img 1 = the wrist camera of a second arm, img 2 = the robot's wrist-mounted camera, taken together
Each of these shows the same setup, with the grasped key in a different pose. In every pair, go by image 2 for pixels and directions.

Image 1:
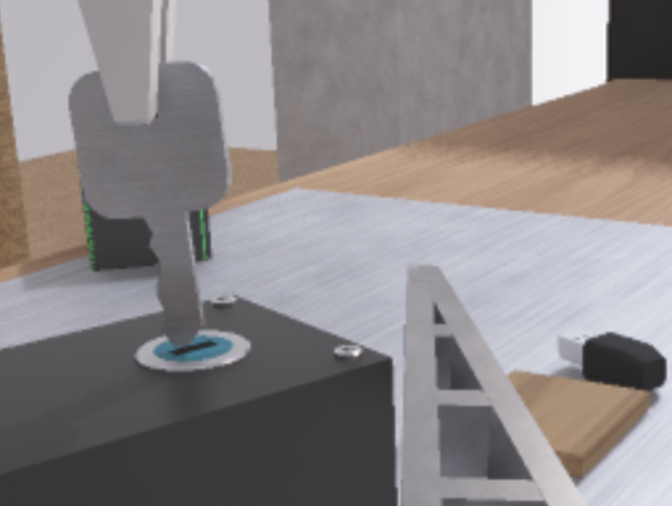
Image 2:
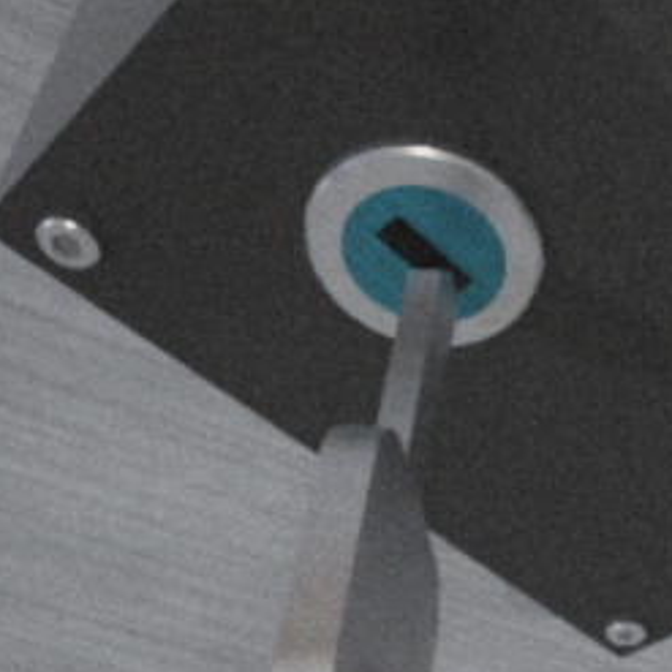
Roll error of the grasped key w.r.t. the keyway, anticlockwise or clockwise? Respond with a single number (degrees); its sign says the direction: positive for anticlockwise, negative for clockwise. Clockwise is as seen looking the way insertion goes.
-39
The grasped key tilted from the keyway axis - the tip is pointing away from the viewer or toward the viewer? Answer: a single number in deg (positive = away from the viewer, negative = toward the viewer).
-5
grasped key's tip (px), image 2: (438, 281)

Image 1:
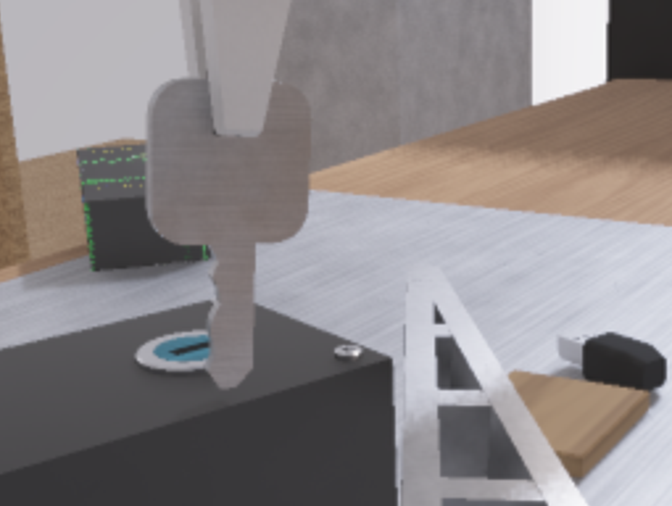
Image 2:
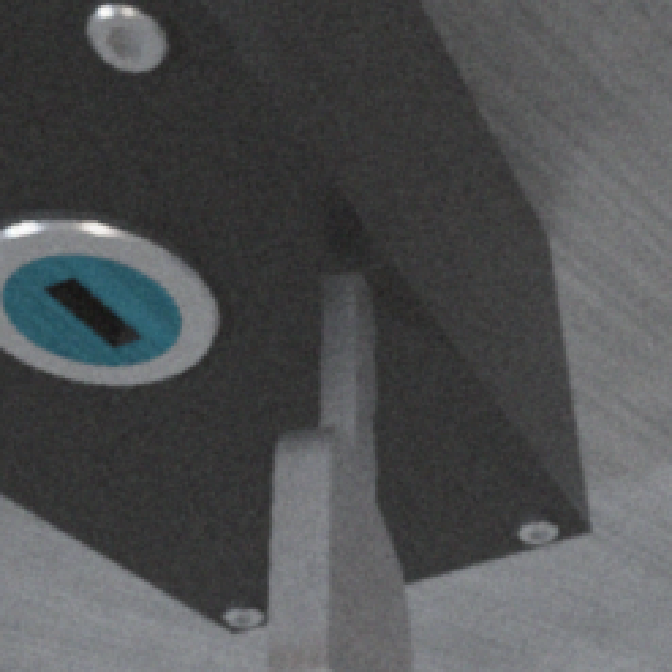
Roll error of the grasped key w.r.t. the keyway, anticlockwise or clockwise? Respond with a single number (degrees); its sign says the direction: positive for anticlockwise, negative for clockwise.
-15
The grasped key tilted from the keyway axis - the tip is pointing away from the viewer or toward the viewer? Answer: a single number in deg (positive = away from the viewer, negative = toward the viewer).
5
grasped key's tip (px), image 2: (352, 286)

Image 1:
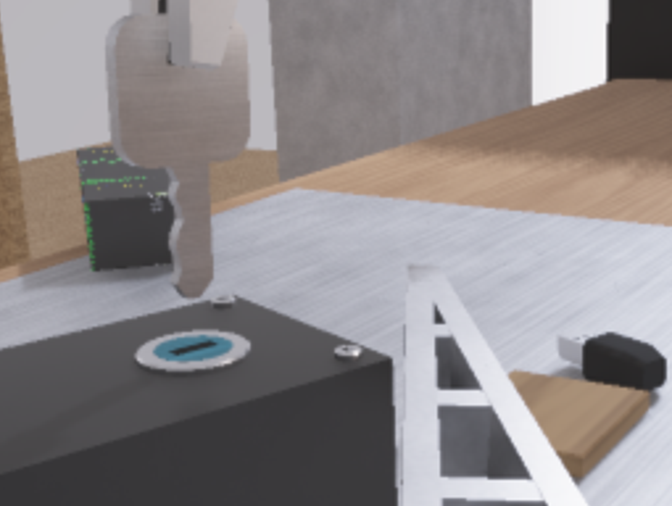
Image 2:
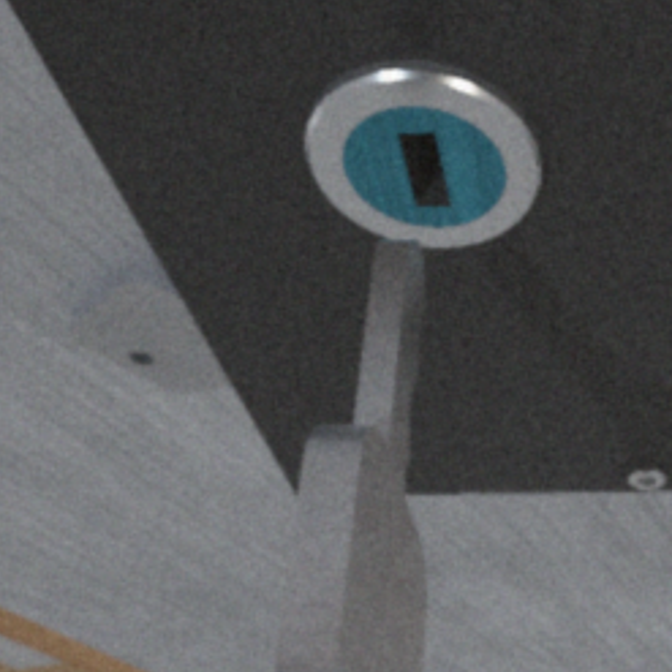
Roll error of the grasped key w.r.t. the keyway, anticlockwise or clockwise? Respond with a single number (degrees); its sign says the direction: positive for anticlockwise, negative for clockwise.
0
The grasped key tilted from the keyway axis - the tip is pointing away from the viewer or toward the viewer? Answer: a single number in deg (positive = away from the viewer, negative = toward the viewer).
3
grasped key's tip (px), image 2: (405, 249)

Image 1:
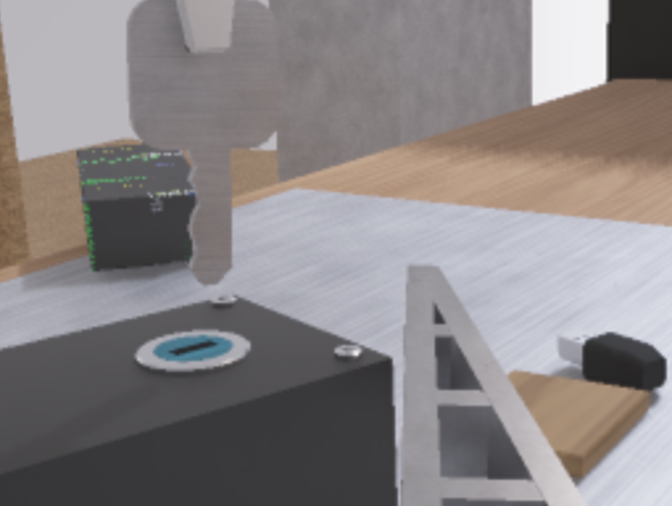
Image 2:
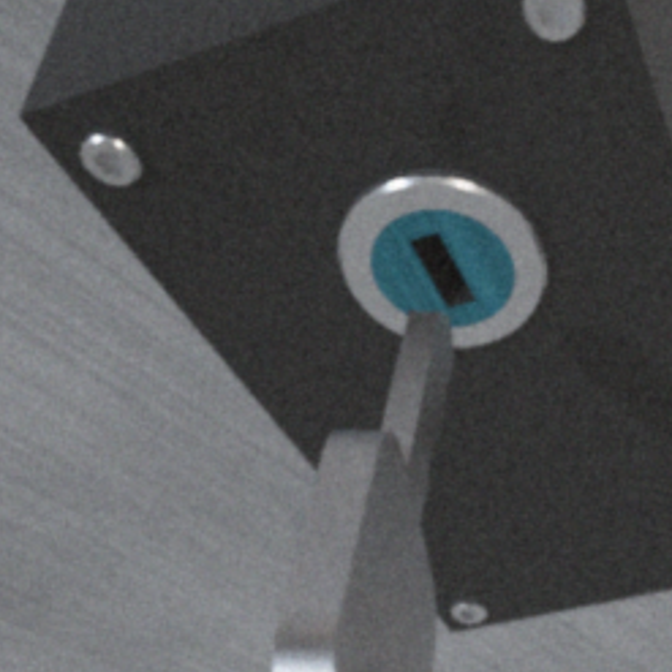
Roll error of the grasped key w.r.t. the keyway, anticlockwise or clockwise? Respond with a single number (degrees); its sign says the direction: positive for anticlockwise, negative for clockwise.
-17
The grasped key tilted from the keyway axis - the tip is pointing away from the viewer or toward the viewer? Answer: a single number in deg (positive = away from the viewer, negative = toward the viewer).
3
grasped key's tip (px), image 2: (436, 327)

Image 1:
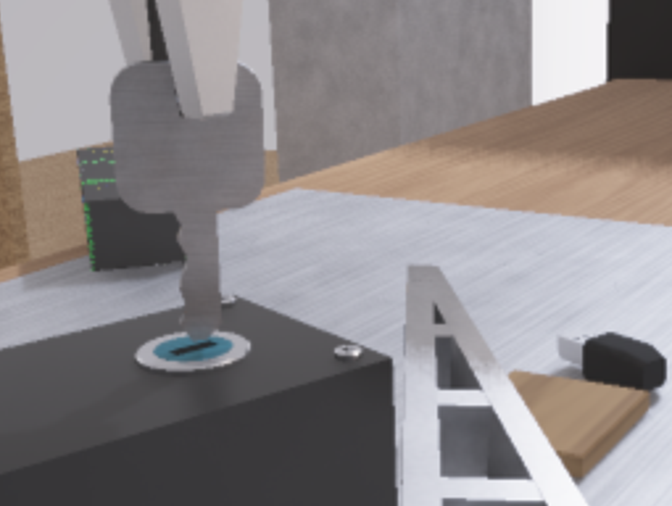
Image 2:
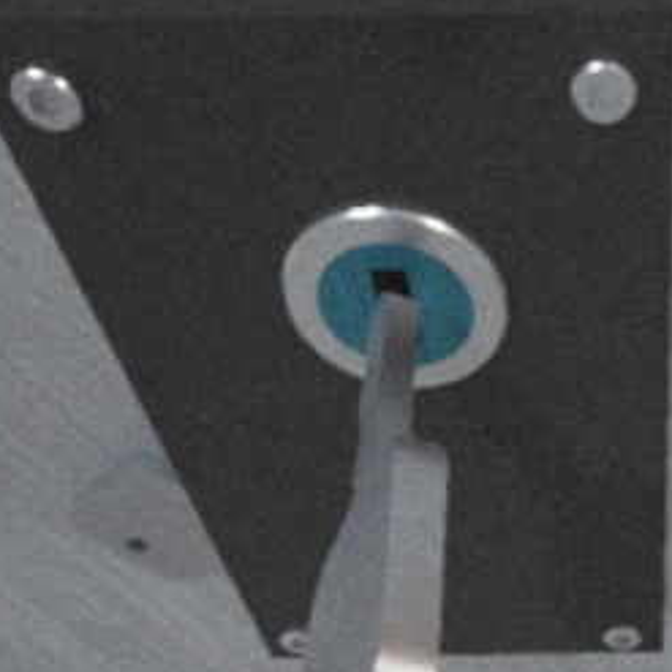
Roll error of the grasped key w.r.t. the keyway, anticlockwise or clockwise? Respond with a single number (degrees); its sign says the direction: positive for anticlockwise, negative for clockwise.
-28
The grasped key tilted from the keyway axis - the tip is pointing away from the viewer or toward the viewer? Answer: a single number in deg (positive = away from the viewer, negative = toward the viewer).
1
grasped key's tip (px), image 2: (391, 308)
